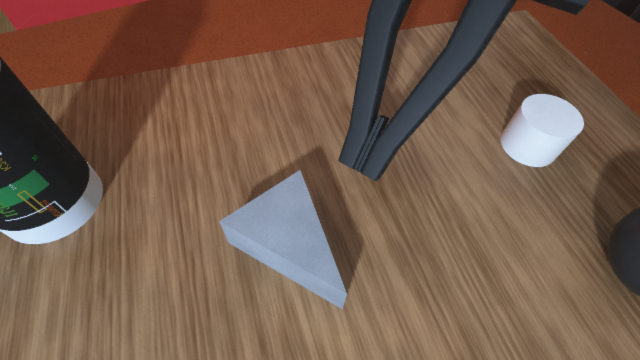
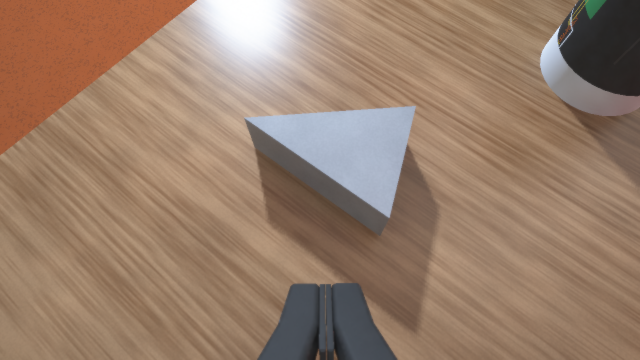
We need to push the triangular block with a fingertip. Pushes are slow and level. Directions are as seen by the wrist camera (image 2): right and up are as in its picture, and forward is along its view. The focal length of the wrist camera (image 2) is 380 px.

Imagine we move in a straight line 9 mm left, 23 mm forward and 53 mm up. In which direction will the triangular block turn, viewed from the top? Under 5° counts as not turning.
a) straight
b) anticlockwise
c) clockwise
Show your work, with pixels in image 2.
The push goes from (325, 296) to (300, 144).
In image 2, it goes mostly up.
The center of mass is at (346, 158).
The push's line passes left of the center of mass.
Pushing up, left of the center of mass, turns it clockwise.
Answer: c

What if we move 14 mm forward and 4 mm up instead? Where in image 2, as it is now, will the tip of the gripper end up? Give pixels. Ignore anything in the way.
(324, 273)

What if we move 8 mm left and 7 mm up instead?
(303, 276)
